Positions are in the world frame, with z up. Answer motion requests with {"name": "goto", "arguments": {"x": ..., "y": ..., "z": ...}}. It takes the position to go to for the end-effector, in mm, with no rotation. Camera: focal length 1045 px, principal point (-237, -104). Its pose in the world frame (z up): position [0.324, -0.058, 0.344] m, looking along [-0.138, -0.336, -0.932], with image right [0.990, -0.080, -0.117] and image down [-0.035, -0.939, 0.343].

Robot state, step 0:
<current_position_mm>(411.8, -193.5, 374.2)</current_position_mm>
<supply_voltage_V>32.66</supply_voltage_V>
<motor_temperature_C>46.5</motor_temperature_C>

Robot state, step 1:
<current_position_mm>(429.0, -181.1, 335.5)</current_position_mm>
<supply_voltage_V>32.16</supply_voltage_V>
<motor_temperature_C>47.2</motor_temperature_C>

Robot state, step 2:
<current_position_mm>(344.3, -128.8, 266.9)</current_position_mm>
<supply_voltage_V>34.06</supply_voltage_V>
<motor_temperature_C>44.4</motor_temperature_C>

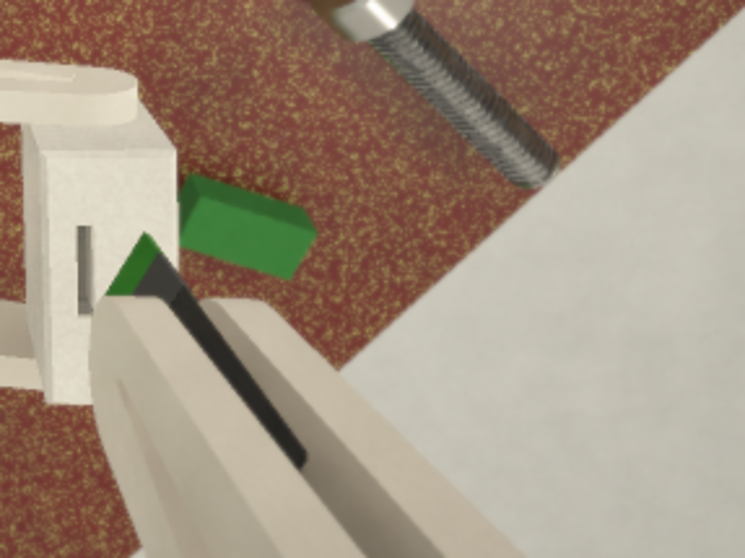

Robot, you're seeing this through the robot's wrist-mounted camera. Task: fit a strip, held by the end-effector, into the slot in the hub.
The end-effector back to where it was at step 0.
{"name": "goto", "arguments": {"x": 411.8, "y": -193.5, "z": 374.2}}

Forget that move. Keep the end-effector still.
{"name": "goto", "arguments": {"x": 344.3, "y": -128.8, "z": 266.9}}

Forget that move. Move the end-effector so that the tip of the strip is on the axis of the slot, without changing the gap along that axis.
{"name": "goto", "arguments": {"x": 344.1, "y": -137.9, "z": 269.2}}
